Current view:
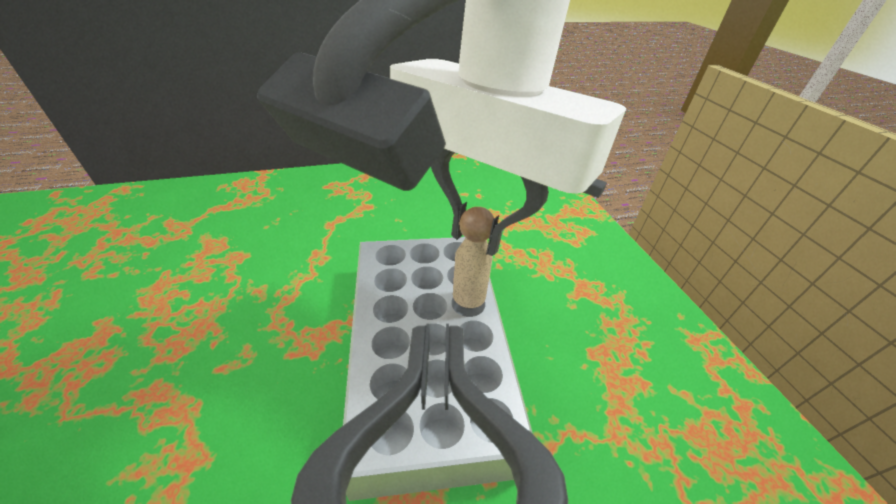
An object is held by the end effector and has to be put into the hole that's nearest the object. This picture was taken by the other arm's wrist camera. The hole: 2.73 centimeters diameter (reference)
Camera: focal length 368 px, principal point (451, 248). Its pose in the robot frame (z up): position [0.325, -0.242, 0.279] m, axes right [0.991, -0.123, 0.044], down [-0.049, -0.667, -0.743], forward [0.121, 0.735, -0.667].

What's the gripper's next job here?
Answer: It's lined up and straight, so push it straight in.
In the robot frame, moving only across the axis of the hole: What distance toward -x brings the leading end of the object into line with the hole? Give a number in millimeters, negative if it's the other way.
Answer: 0.0
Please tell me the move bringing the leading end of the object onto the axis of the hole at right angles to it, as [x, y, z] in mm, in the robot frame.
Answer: [0.0, 0.0, 0.0]
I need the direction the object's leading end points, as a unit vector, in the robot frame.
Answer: [0.00, 0.00, -1.00]
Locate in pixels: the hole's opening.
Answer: (468, 303)
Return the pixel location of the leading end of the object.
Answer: (469, 295)
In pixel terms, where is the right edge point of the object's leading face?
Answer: (485, 297)
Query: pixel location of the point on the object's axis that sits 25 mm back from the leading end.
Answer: (472, 272)
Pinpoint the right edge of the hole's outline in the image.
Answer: (485, 305)
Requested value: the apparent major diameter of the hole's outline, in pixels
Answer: 34 px
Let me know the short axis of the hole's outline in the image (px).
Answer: 26 px
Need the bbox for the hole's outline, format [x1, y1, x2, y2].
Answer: [451, 290, 485, 317]
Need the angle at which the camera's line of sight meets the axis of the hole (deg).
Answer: 40.0°
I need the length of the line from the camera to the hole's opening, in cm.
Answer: 29.6 cm
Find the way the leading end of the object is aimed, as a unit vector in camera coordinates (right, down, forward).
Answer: [-0.04, 0.74, 0.67]
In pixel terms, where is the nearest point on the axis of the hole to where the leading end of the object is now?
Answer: (469, 295)
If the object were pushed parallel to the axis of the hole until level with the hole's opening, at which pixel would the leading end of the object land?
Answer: (468, 303)
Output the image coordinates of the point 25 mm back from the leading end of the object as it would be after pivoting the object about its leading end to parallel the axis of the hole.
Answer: (472, 272)
